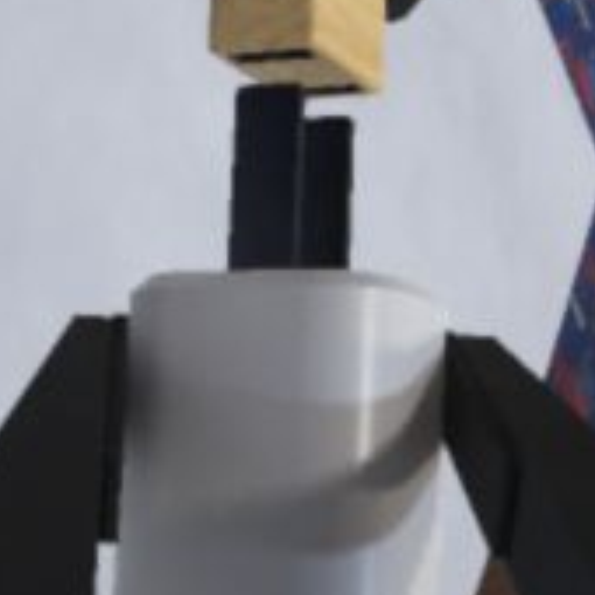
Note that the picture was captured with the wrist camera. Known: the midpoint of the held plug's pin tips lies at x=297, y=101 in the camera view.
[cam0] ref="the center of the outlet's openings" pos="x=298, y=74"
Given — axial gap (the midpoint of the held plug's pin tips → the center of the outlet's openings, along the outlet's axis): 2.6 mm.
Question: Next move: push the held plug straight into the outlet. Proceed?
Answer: Yes. It's lined up and straight, so guide it straight in.
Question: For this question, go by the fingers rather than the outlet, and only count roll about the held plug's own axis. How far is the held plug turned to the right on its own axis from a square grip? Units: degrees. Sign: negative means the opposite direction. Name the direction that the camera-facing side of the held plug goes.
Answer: -29
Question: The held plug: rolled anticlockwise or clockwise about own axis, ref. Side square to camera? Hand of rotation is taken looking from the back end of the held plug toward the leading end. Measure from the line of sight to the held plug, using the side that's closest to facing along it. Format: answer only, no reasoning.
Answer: anticlockwise
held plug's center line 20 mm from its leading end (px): x=288, y=312
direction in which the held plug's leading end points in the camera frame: [0.05, -0.94, 0.34]
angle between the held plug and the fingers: 63°
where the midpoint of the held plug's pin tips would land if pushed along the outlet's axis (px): x=298, y=74
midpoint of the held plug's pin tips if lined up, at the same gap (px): x=297, y=101
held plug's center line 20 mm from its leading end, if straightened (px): x=288, y=312
